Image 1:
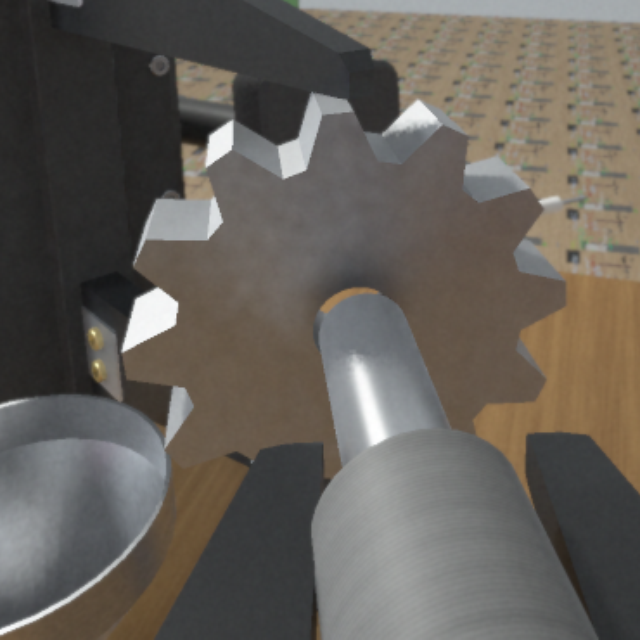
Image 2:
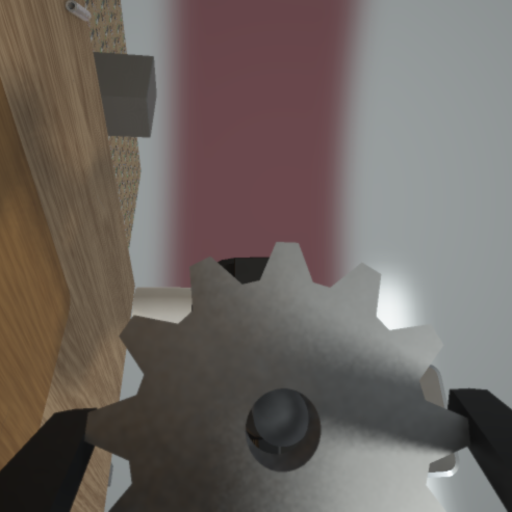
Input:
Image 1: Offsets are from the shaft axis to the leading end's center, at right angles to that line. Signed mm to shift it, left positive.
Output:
-0.6 mm
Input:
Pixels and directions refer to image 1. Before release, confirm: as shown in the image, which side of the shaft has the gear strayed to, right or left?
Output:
Left
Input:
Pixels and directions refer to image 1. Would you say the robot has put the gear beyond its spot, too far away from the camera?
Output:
Yes
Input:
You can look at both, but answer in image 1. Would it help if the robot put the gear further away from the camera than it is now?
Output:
No
